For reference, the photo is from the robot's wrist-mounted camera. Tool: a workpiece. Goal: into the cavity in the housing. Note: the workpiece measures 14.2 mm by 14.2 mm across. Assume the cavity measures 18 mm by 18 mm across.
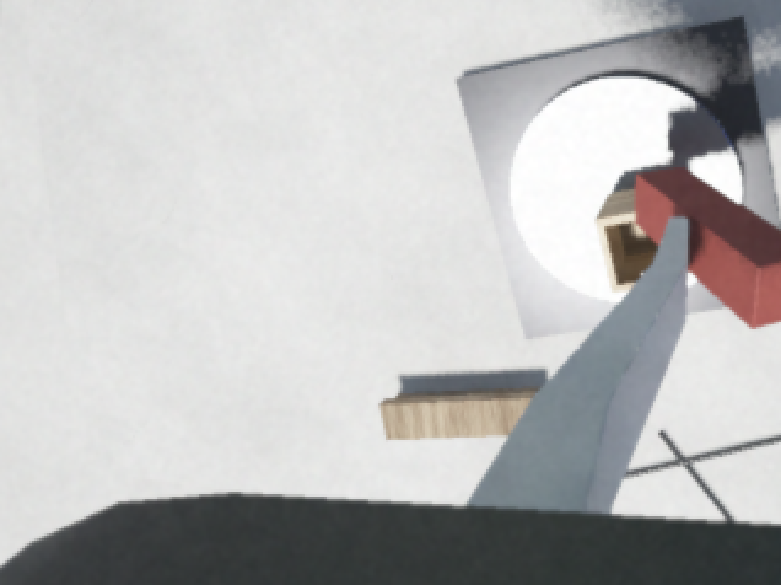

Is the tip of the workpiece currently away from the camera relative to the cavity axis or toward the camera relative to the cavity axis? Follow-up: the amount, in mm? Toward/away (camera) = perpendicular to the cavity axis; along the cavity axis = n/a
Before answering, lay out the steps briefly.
Tip at [658, 194], cavity at [641, 251]
Gap along the axis ≈ 4.4 mm
Pushed straight in, it lands at [659, 190]
Its miss has a component of 63.2 px toward the camera
Scale that way ≈ 3.46 px/mm
Offset = 63.2 / 3.46 = 18.3 mm
Answer: toward, 18.3 mm
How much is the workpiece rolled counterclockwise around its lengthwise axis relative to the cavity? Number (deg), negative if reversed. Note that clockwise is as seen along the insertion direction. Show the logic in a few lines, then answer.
Across its tip, its midline runs from [657, 218] to [659, 169]
Matched to the cavity, that would run from [662, 217] to [654, 170]
So it's rolled about 12° clockwise
Answer: -12
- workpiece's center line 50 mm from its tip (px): [770, 280]
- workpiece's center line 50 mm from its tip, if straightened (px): [645, 259]
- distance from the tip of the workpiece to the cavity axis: 18.3 mm
